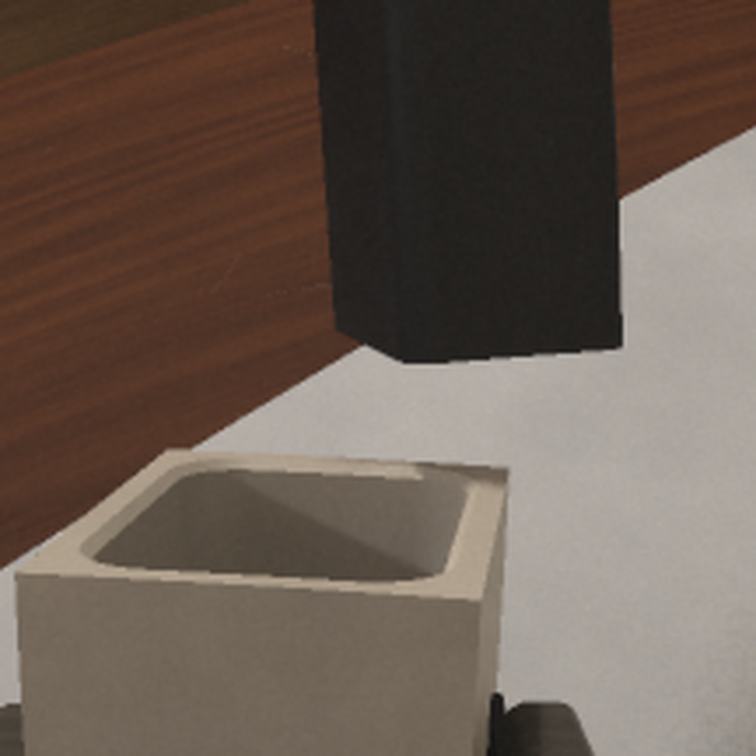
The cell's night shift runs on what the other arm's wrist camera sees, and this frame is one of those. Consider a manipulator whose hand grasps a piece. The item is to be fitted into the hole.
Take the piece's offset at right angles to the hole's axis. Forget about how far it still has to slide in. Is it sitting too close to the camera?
No
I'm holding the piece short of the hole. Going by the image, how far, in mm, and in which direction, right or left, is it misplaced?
15.4 mm, right
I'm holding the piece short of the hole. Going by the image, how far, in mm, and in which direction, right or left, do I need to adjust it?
15.4 mm, left
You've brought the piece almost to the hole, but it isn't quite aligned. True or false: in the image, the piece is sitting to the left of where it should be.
False
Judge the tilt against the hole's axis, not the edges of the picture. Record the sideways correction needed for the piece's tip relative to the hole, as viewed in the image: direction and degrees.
Left, 5°
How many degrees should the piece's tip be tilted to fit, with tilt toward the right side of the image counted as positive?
-5°
